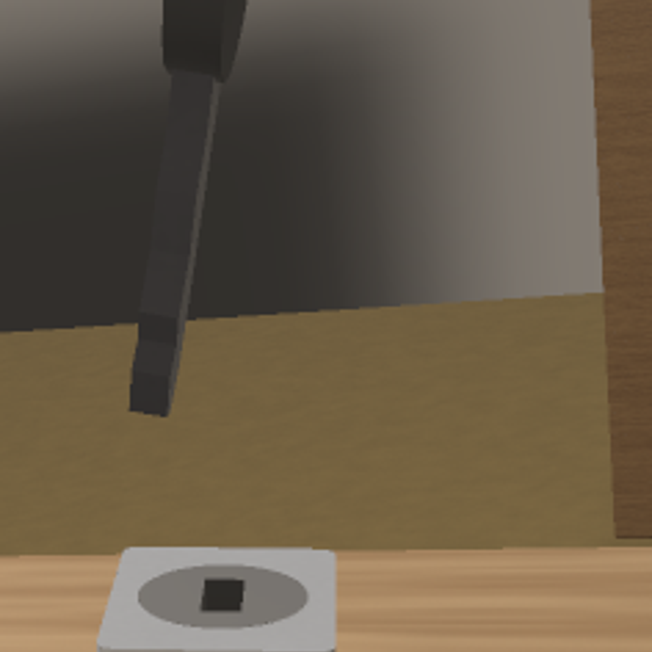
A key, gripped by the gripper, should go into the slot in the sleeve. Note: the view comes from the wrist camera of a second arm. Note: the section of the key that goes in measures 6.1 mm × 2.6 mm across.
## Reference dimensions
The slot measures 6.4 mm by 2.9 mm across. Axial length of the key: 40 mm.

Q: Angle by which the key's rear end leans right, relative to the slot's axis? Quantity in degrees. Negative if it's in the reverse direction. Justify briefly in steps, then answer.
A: Leading end at (149, 412)
20 mm back along its center line: (193, 96)
If it were straight, that would be at (142, 95)
The difference has a component of 51.6 px right
At about 15.98 px/mm, that's 51.6 / 15.98 = 3.2 mm
Its rear end leans asin(3.2 / 20) = 9° that way, so its leading end points left
=> 9
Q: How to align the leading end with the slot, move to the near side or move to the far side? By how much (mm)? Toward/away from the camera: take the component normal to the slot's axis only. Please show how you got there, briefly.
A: Leading end at (149, 412), slot at (222, 595)
Gap along the axis ≈ 13.2 mm
Pushed straight in, it lands at (153, 595)
Its miss has a component of 1.1 px to the far side
Scale that way ≈ 5.24 px/mm
Offset = 1.1 / 5.24 = 0.2 mm
=> 0.2 mm to the near side
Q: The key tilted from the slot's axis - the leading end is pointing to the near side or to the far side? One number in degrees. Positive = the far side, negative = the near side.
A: -5
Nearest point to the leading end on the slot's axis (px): (222, 412)
